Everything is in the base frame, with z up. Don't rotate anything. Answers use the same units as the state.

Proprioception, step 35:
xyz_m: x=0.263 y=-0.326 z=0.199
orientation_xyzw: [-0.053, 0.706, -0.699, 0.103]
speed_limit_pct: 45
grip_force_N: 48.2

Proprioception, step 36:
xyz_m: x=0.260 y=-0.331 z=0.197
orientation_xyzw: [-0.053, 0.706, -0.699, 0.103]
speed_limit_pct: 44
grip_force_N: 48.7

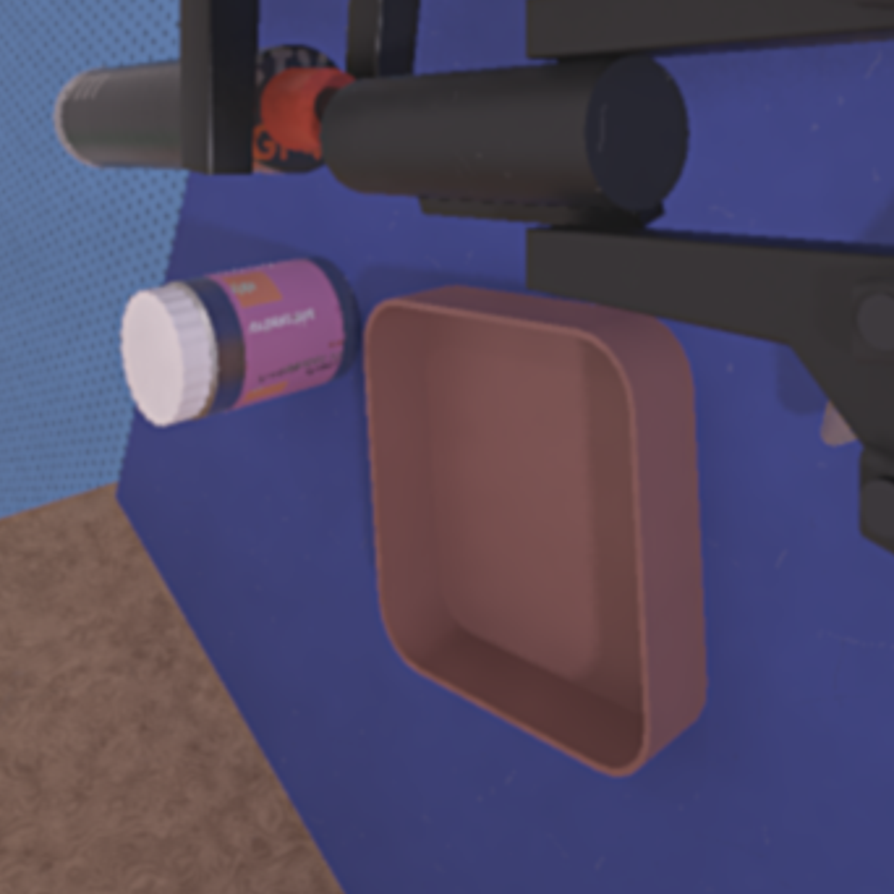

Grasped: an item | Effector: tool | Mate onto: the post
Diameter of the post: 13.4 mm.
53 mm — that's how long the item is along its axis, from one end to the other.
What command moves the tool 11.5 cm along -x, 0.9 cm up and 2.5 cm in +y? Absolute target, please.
x=0.145 y=-0.306 z=0.206
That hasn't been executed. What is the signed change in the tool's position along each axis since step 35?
x=-0.003 y=-0.005 z=-0.002
